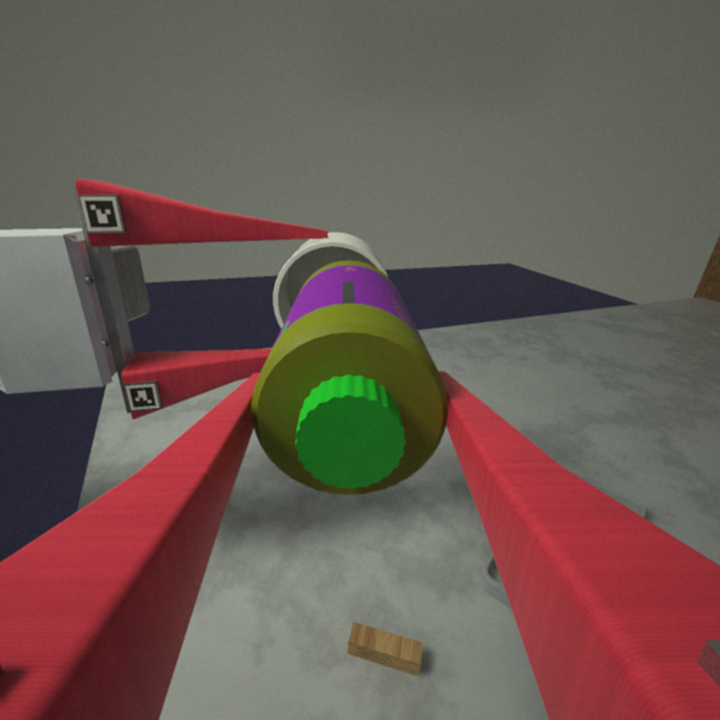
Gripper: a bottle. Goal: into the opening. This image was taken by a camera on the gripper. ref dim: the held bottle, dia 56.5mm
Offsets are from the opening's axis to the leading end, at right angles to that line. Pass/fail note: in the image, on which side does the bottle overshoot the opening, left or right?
Right
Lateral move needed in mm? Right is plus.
-8.5 mm
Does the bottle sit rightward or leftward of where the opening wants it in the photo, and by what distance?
Rightward, 8.5 mm
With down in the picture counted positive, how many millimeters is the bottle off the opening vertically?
2.8 mm
